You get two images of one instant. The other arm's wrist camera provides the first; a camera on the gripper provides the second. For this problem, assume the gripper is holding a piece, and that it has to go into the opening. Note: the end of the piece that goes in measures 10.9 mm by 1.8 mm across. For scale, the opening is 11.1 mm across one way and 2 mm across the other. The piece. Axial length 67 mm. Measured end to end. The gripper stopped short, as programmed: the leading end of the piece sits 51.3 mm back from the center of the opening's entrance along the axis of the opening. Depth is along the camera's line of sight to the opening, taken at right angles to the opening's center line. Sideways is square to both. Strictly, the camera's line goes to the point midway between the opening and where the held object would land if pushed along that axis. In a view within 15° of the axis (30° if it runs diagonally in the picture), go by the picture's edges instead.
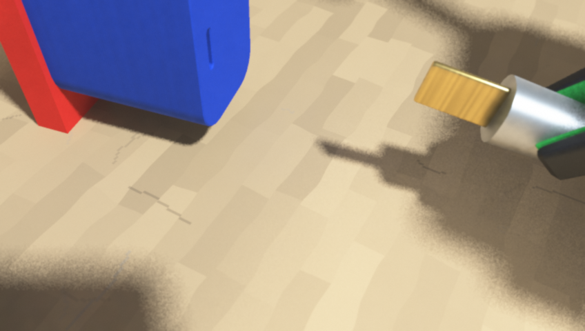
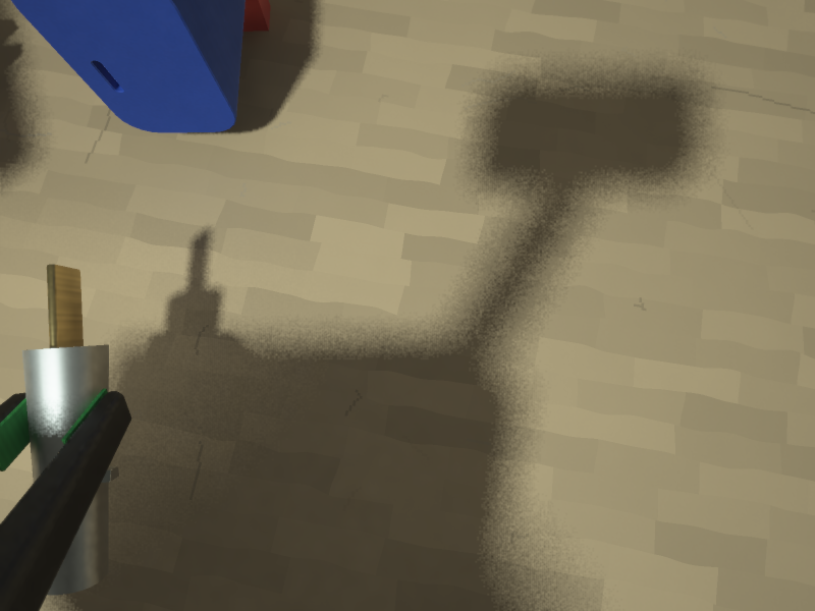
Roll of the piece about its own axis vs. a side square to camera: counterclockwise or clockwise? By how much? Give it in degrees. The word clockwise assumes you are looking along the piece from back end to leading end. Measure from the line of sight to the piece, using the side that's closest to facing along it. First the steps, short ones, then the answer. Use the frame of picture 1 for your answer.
Across its leading end, its midline runs from (413, 99) to (433, 62)
Square to the camera, that would run from (414, 103) to (432, 58)
So it's rolled about 30° counterclockwise
Final answer: Counterclockwise, 30 deg
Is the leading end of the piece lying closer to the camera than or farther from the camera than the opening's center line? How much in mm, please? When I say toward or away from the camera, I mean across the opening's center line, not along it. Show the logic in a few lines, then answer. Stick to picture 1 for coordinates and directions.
Picture 1: leading end at (423, 81), opening at (210, 49)
Picture 2: leading end at (64, 267), opening at (108, 77)
Let g be the gap along the axis, d the offset away from picture 1's camera, and s the offset downward in picture 1
s ≈ -3.4 mm
In picture 1 it looks 46.4 mm out along the axis: 0.93 g + 0.38 d + 0.01 s = 46.4
In picture 2 it looks -2.8 mm across the axis (right is positive): 1.0 d - 0.06 s = -2.8
Solving: g = 51.2 mm, d = -3.0 mm
Final answer: Closer, 3.0 mm
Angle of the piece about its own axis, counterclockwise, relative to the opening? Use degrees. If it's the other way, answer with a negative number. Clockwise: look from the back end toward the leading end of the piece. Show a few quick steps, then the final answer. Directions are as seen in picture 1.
Across its leading end, its midline runs from (413, 99) to (433, 62)
Matched to the opening, that would run from (414, 97) to (433, 63)
So it's rolled about 6° clockwise
Final answer: -6
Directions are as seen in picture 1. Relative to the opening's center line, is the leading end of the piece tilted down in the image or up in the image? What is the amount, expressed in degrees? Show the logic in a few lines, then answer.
Leading end at (423, 81)
30 mm back along its center line: (551, 128)
If it were straight, that would be at (566, 112)
The difference has a component of 18.6 px down in the image
At about 4.77 px/mm, that's 18.6 / 4.77 = 3.9 mm
Its back end leans asin(3.9 / 30) = 7° that way, so its leading end points up in the image
Final answer: Up, 7 deg
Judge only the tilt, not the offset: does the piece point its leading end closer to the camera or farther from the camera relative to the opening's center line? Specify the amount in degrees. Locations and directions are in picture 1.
Closer, 9 deg
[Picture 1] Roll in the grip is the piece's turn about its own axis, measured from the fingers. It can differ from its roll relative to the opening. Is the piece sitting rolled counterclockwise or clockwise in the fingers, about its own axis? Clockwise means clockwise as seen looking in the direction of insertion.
Clockwise
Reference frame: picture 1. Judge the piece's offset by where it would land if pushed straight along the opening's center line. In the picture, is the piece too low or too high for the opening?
It's too high in the picture.
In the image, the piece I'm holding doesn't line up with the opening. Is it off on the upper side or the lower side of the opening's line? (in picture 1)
upper
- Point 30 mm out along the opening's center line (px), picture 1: (328, 76)
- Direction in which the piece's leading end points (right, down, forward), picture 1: [-0.94, -0.34, 0.00]
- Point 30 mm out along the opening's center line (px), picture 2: (91, 187)
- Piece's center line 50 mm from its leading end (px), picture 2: (73, 500)
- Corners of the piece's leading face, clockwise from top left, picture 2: (45, 264), (54, 264), (80, 269), (72, 270)
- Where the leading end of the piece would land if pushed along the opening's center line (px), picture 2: (95, 64)
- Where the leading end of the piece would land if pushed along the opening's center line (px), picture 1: (208, 34)
